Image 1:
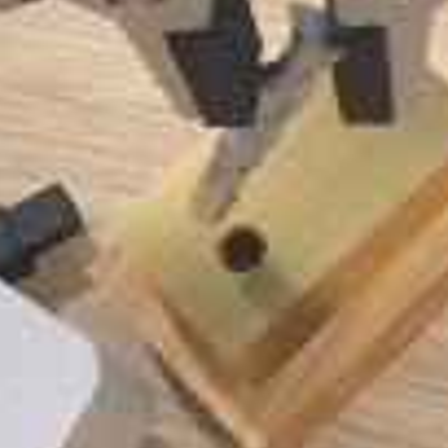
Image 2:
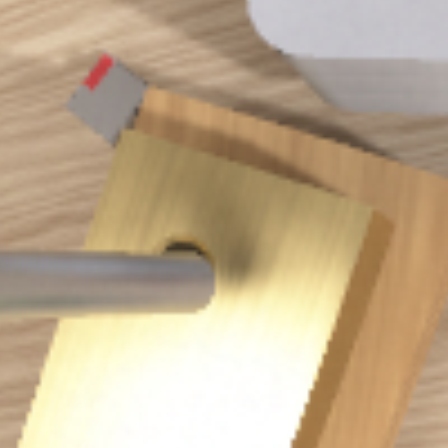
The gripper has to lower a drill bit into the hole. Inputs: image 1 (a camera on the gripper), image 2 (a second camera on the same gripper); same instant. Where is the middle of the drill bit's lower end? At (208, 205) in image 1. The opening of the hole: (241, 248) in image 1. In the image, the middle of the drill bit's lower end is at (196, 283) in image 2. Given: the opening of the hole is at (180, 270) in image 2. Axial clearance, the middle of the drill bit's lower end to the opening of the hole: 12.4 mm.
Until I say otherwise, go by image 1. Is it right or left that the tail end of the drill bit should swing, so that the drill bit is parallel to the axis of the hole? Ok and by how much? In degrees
left, 21 deg
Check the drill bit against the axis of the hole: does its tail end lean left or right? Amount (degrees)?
right, 21 deg
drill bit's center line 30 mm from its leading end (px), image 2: (41, 284)
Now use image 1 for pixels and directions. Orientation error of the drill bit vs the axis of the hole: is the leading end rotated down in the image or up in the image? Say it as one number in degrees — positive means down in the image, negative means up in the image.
-8
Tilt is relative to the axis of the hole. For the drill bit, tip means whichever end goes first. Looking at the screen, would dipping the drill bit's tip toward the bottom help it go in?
Yes
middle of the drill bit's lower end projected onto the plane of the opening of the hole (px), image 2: (219, 286)
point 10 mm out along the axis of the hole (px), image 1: (231, 232)
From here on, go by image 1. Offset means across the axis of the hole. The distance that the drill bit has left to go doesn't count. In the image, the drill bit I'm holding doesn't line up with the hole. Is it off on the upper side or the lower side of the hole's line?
upper
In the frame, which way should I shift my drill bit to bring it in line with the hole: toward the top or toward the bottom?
bottom
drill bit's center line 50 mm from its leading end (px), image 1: (248, 137)
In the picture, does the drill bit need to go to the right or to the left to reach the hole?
It needs to go to the right.
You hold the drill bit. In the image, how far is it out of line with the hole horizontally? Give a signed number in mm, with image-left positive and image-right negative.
+5 mm
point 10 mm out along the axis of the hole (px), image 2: (159, 267)
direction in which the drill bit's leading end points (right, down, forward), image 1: [-0.34, 0.15, 0.93]
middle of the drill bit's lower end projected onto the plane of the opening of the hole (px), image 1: (220, 225)
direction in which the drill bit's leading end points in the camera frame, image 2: [0.74, -0.02, 0.68]
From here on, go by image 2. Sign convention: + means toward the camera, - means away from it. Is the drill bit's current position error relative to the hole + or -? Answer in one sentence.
The error is +.
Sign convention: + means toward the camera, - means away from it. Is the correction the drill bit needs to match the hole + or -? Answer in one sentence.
The correction is -.
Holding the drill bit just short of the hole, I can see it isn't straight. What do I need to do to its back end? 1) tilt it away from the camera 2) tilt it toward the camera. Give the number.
2
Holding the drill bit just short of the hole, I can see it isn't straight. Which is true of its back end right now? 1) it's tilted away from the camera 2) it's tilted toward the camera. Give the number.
1
